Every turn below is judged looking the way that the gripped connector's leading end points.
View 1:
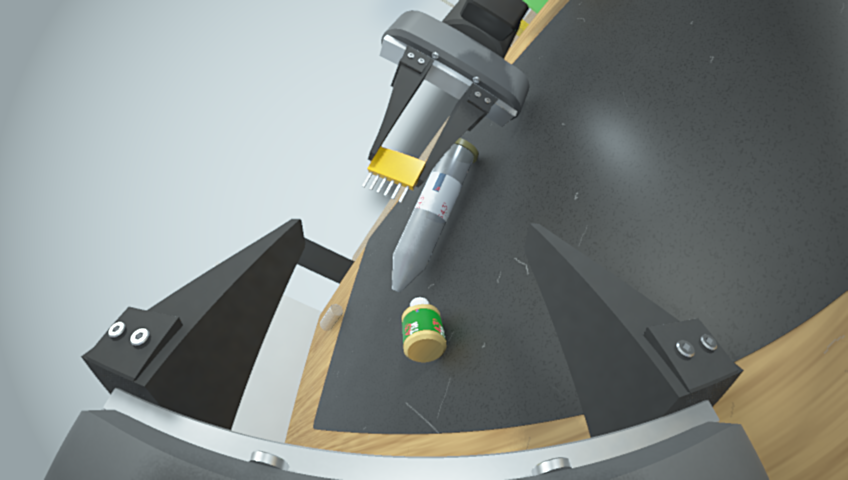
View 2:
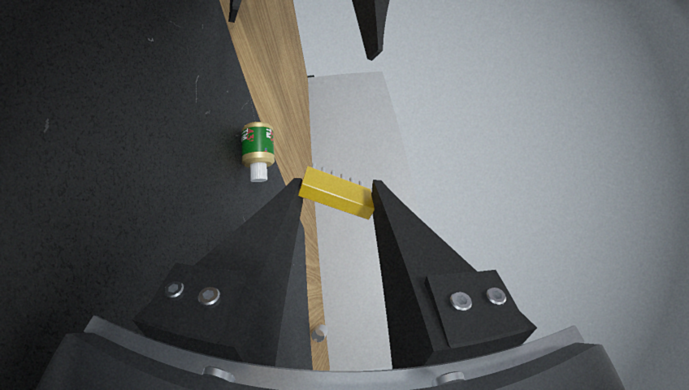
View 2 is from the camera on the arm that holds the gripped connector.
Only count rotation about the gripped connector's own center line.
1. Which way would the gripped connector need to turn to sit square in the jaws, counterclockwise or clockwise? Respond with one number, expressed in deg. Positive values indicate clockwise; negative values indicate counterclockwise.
-21
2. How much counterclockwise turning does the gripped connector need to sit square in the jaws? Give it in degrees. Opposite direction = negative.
21
